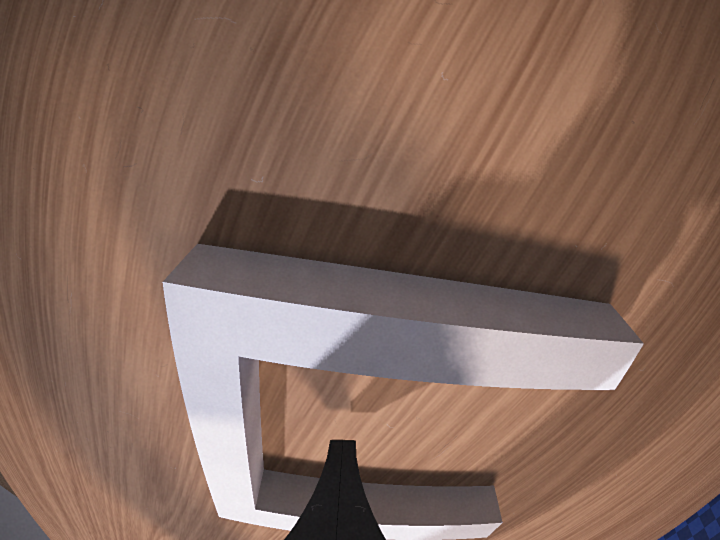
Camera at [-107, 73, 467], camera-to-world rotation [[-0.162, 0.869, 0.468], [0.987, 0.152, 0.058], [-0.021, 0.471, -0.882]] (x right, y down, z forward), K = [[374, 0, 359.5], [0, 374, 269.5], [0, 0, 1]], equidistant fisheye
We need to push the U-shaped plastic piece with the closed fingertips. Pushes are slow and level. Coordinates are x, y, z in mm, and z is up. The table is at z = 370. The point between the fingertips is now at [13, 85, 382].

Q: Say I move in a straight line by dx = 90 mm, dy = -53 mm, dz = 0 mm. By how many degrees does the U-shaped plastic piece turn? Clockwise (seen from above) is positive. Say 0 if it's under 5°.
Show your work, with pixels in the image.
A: The push goes from [343, 443] to [230, 512].
In the image, it goes mostly left.
The center of mass is at [344, 444].
The push's line passes through the center of mass.
Pushing left, through the center of mass, slides it with almost no turn.
Answer: 0
